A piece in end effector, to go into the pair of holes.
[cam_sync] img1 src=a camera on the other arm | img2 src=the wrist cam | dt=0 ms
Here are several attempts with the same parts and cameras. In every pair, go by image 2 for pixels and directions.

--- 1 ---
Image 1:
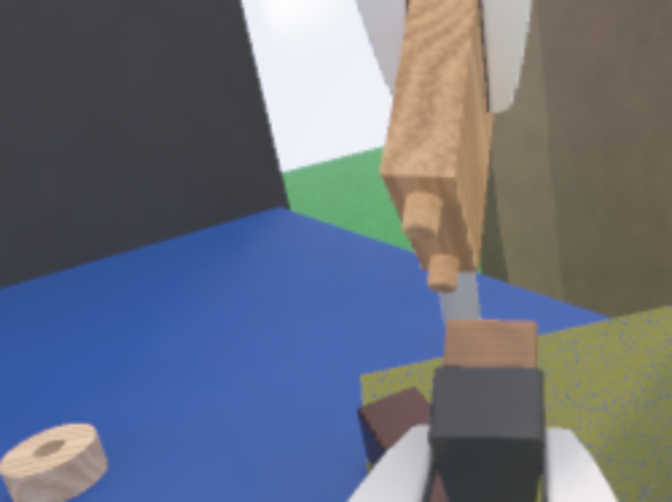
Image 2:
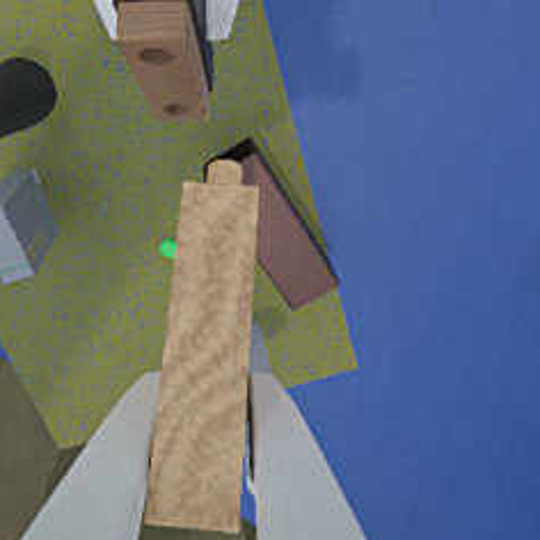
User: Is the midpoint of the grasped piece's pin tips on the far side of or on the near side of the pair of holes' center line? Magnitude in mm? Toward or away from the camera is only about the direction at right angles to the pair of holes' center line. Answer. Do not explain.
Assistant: 1.2 mm to the far side
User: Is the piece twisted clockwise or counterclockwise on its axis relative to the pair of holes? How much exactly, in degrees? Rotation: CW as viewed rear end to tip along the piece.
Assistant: 2° clockwise
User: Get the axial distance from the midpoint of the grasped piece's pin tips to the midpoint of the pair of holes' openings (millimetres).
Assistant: 31.9

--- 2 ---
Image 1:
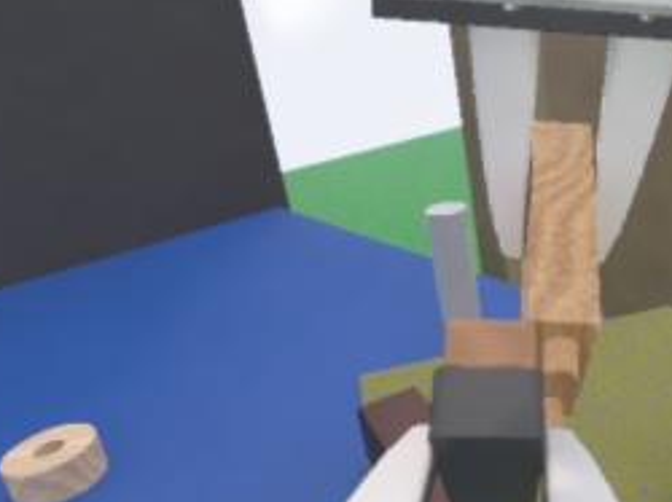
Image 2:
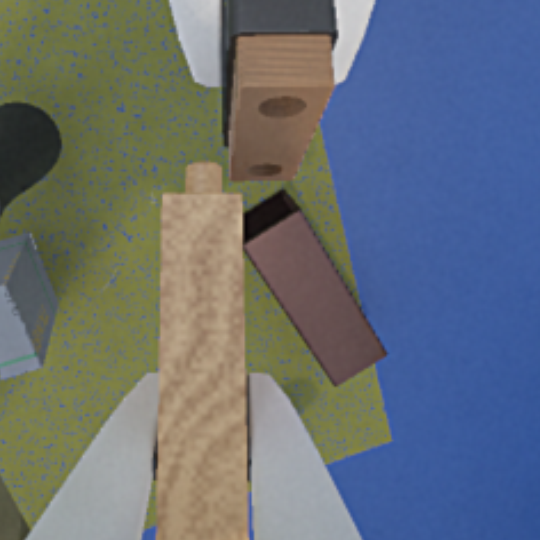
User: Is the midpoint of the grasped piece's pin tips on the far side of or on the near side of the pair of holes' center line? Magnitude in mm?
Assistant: 25.5 mm to the far side
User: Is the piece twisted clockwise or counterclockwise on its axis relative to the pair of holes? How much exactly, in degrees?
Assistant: 2° counterclockwise
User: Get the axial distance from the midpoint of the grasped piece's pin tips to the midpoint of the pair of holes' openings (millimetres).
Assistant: 1.6

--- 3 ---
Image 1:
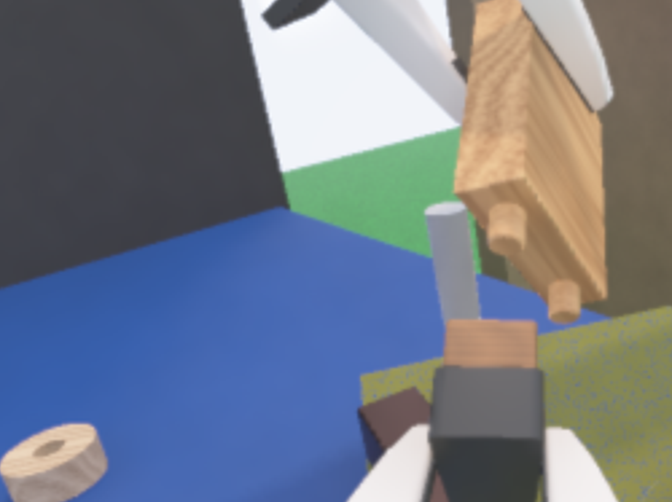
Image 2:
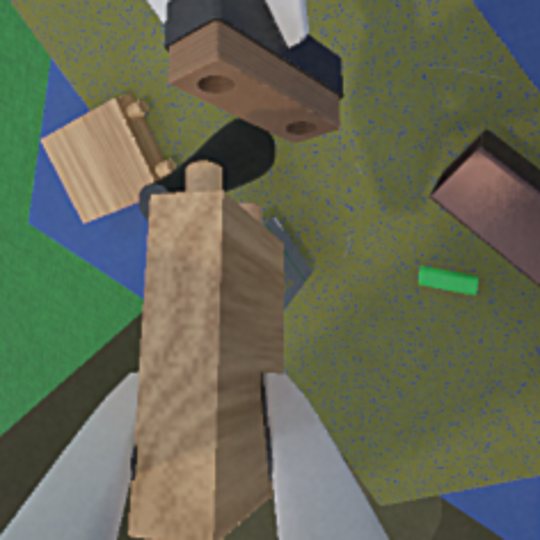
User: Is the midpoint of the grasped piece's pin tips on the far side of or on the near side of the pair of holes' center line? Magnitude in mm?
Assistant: 4.1 mm to the far side
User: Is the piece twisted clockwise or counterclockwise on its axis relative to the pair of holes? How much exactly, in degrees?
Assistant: 25° clockwise
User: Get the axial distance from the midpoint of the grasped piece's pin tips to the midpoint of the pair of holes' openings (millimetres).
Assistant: 22.2

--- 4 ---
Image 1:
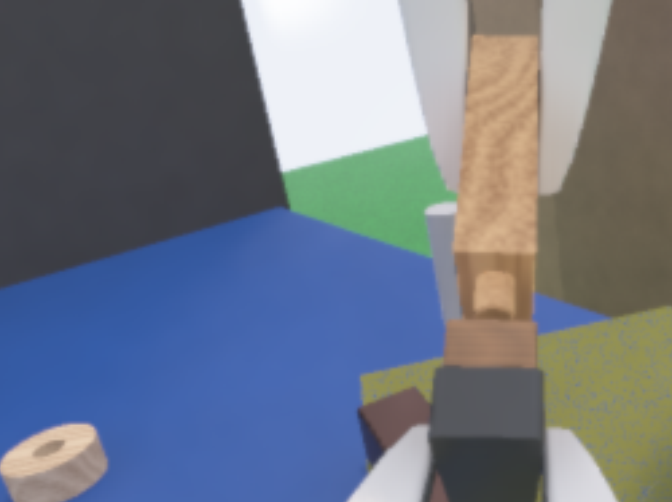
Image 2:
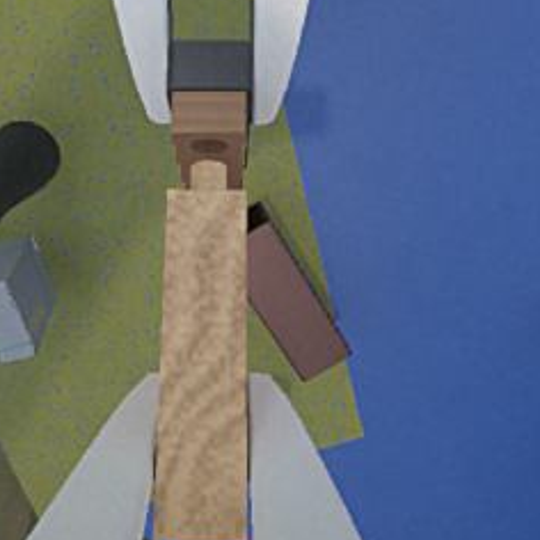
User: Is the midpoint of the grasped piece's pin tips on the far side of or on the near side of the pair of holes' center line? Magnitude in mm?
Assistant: 0.0 mm
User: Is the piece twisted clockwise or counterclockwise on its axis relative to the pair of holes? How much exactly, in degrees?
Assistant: 0°
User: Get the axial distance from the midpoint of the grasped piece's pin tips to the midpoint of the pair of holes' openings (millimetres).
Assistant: 5.1

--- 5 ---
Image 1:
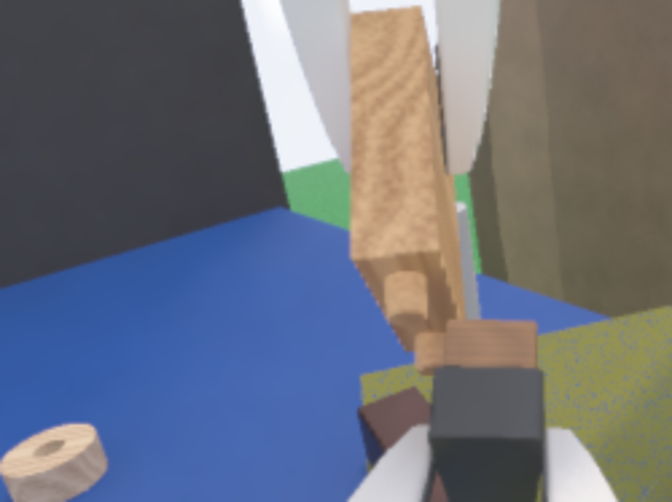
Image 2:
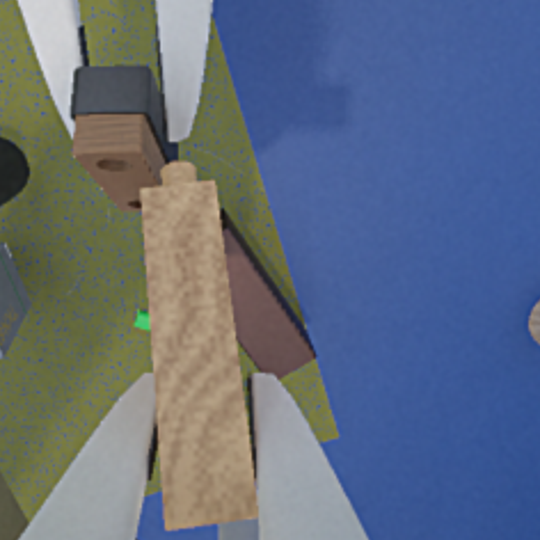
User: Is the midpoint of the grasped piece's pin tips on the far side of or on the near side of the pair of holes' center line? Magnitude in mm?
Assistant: 6.9 mm to the near side
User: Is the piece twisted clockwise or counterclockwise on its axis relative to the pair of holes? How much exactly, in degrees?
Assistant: 3° clockwise
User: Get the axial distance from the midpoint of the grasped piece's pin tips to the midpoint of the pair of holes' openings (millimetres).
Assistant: 4.3

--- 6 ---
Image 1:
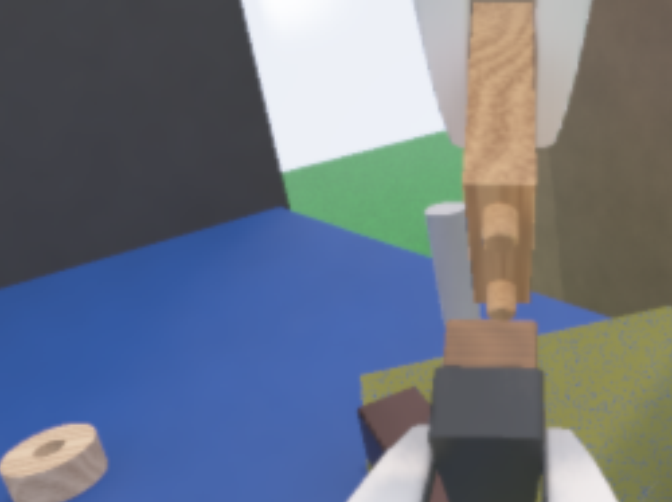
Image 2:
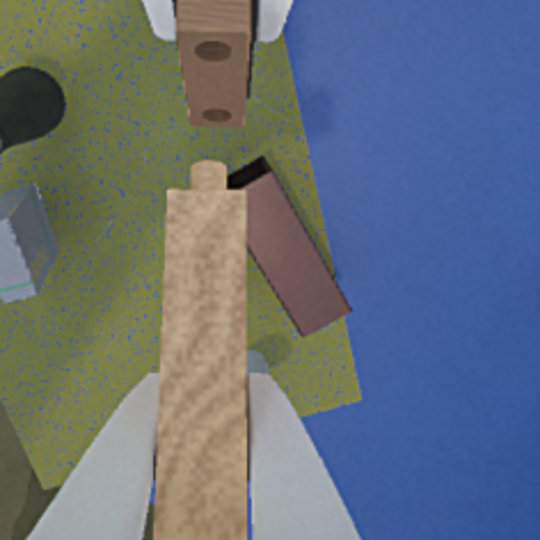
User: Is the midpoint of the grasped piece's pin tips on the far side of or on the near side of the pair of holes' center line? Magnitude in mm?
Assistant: 6.3 mm to the far side
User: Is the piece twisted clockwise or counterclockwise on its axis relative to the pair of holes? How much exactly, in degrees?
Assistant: 0°
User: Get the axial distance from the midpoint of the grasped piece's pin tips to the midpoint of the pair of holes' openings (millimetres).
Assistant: 28.2
